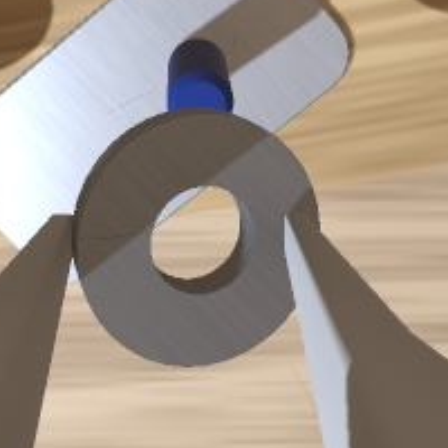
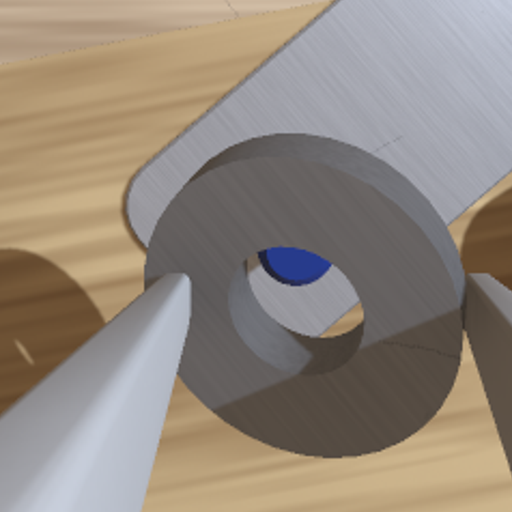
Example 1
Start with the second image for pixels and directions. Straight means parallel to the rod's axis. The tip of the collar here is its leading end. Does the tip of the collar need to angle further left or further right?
Further left

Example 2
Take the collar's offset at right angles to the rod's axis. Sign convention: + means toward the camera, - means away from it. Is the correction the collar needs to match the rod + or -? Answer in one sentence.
The correction is -.

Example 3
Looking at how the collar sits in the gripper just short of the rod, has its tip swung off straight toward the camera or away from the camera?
Its tip has swung 11.2° toward the camera.

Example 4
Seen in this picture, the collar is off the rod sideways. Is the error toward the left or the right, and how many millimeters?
Toward the right, 2.3 mm
